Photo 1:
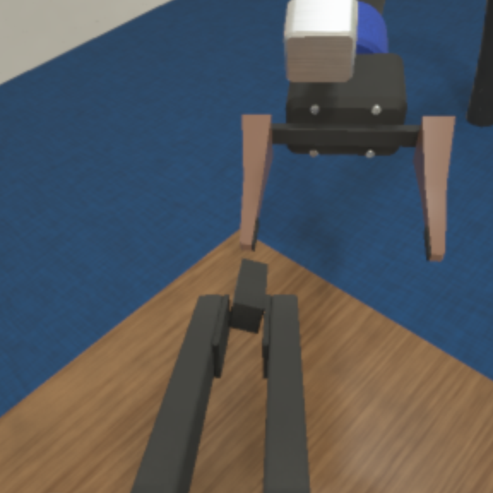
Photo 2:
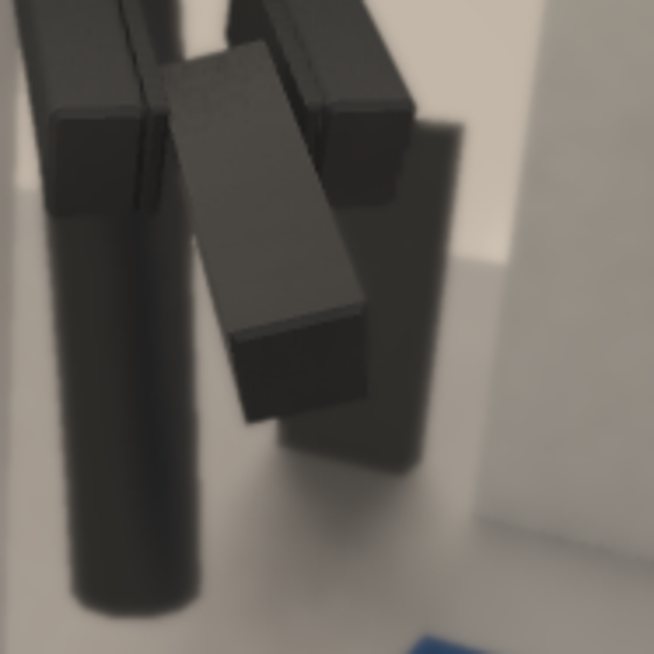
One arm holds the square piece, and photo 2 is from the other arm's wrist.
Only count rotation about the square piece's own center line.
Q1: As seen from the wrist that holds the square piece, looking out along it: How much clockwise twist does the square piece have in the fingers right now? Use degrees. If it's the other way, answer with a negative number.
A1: +14.9

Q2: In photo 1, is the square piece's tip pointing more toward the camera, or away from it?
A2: away

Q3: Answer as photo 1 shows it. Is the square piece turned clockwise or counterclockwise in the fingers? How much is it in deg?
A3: 14.9 degrees clockwise

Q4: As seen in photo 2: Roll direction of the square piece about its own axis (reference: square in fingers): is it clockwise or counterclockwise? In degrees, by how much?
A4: 14.9 degrees counterclockwise
